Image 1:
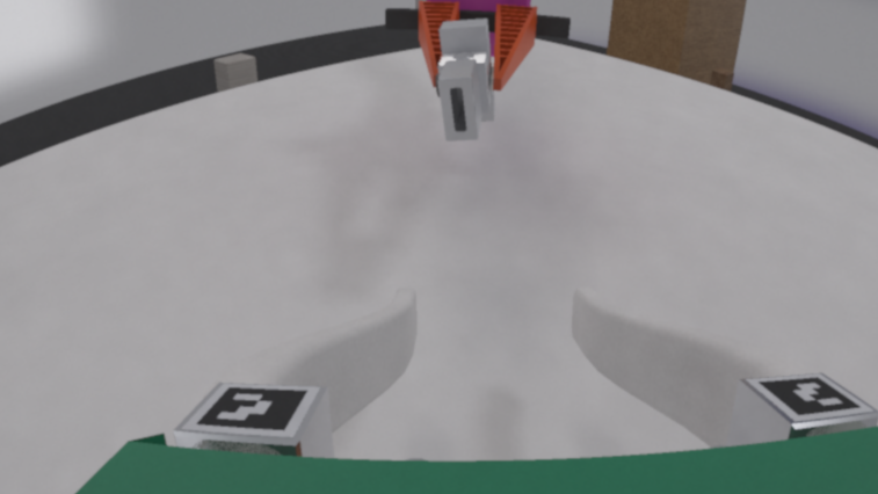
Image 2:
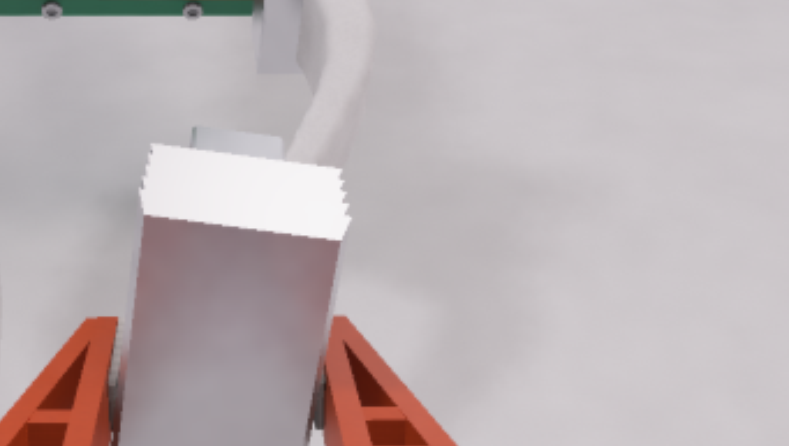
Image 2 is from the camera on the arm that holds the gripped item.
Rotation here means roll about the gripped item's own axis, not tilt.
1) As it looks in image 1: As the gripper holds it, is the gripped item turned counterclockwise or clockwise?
counterclockwise

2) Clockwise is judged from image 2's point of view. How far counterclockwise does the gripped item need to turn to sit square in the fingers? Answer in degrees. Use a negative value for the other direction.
+8

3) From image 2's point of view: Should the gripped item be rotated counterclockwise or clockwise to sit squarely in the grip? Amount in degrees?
8 degrees counterclockwise
